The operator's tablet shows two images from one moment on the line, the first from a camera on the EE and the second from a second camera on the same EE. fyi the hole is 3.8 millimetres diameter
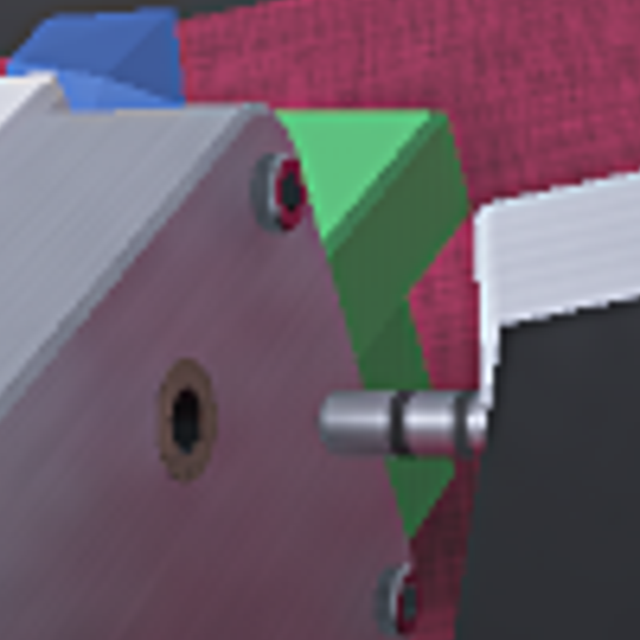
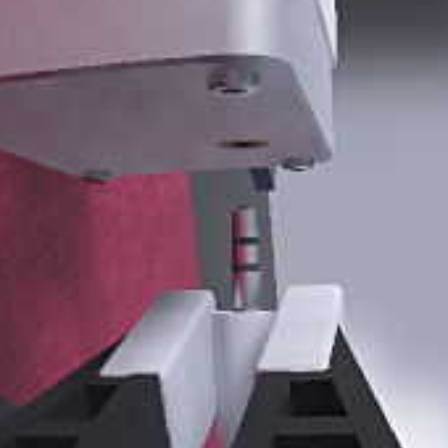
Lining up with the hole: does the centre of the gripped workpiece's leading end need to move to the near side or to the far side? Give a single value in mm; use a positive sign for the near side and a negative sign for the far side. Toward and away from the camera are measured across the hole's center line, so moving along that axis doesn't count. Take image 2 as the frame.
0

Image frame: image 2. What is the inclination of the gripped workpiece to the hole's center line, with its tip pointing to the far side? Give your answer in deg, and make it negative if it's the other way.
0
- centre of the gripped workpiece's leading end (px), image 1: (327, 423)
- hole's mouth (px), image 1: (186, 420)
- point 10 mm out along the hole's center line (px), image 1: (352, 422)
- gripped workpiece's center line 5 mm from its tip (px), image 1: (414, 424)
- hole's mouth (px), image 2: (243, 144)
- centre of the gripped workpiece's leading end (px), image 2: (243, 207)
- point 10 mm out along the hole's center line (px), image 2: (244, 218)
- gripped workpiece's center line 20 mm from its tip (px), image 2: (249, 356)
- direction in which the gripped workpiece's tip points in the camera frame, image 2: [-0.04, -1.00, 0.00]
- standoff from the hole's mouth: 9 mm
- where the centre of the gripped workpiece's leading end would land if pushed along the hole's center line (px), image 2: (242, 144)
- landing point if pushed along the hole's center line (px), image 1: (186, 421)
